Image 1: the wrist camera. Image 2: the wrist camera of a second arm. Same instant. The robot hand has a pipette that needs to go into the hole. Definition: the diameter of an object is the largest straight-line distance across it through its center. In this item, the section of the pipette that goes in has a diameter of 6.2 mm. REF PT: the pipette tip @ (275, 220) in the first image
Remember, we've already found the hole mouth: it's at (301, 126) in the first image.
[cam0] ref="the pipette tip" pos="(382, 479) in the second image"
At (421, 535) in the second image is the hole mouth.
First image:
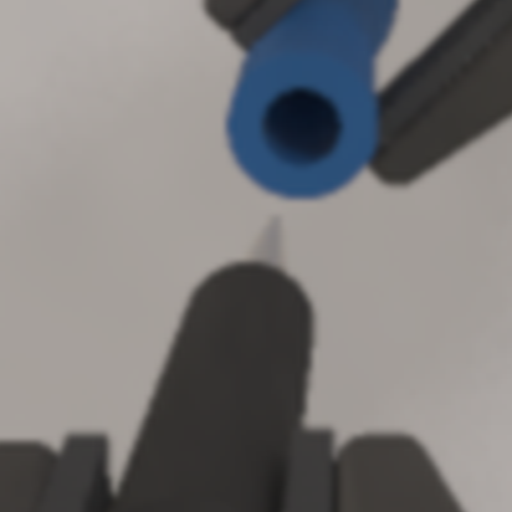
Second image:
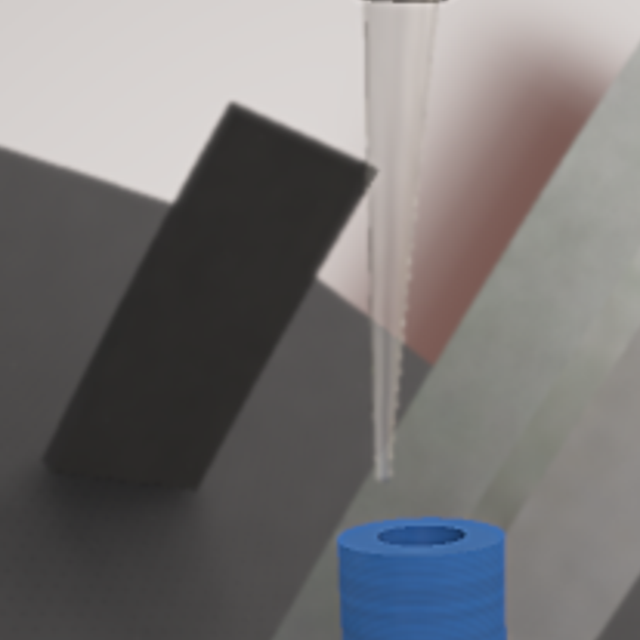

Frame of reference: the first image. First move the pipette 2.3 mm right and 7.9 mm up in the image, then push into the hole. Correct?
No. Swing the pipette's rear end 5° down in the image, pivoting on its tip. Then make that move, and slide it straight in.
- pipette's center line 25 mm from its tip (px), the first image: (261, 276)
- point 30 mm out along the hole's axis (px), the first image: (290, 209)
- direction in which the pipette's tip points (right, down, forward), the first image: [0.01, -0.24, 0.97]
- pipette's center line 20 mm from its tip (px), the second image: (390, 250)
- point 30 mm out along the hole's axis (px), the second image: (415, 166)
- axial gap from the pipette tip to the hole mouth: 3.3 mm
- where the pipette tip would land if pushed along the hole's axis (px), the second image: (383, 516)
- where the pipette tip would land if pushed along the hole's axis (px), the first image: (276, 211)
